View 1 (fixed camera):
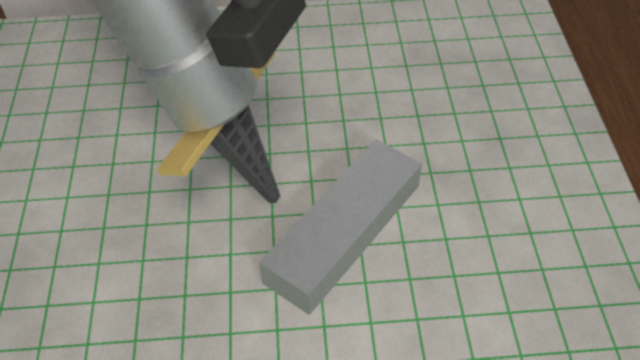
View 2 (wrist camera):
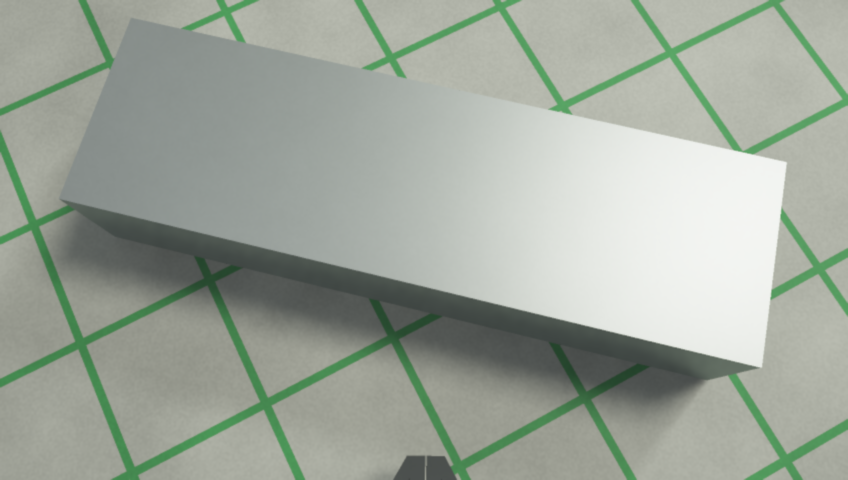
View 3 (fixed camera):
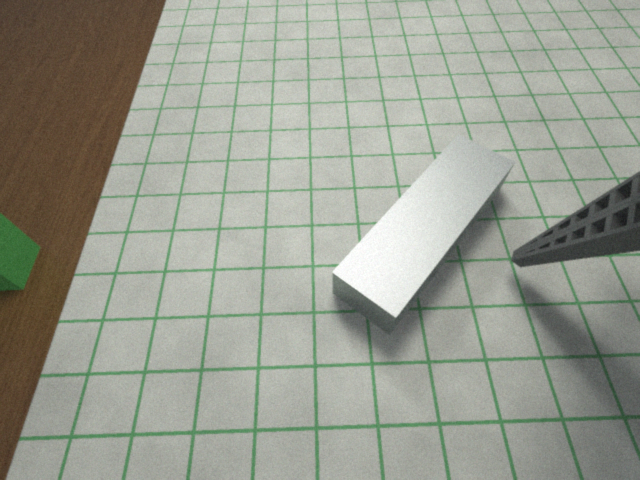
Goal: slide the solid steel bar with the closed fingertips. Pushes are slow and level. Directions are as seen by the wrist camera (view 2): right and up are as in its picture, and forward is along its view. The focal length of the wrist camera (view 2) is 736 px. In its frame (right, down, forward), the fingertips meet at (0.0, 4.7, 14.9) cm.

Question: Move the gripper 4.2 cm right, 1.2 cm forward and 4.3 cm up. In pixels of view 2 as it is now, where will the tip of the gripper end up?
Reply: (616, 260)

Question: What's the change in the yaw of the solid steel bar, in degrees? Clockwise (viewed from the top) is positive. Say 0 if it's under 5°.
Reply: -16
